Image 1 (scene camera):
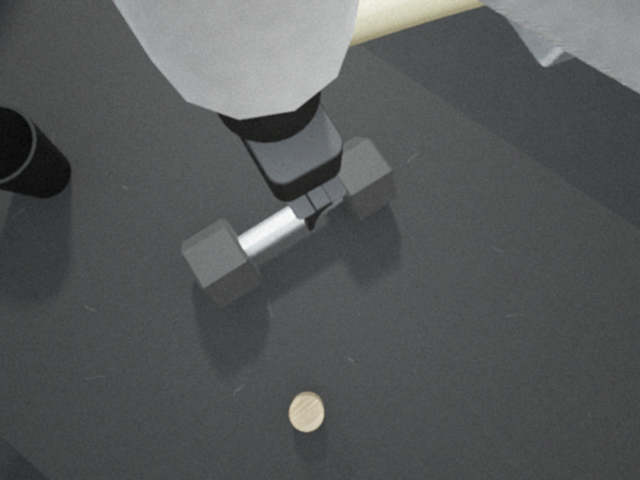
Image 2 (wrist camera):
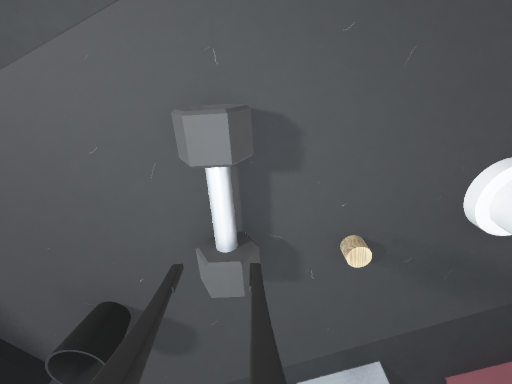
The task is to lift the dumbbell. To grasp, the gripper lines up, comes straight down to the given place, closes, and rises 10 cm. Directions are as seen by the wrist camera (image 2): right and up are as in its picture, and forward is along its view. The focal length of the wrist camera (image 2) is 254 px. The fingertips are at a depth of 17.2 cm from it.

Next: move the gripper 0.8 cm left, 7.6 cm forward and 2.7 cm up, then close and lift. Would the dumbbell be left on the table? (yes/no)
yes

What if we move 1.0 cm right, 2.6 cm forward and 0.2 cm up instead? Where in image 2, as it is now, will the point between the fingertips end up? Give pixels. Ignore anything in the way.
[234, 253]

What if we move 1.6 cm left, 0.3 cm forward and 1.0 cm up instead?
[194, 249]
